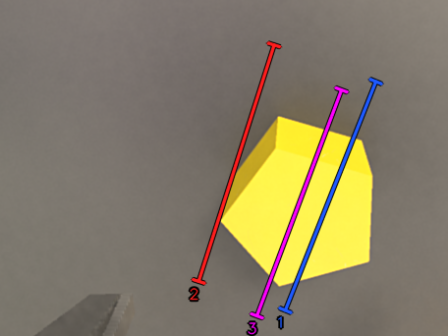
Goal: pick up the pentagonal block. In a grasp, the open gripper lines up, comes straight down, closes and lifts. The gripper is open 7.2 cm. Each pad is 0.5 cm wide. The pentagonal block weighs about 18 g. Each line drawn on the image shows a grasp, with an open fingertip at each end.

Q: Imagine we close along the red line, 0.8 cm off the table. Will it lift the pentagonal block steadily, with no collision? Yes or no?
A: No
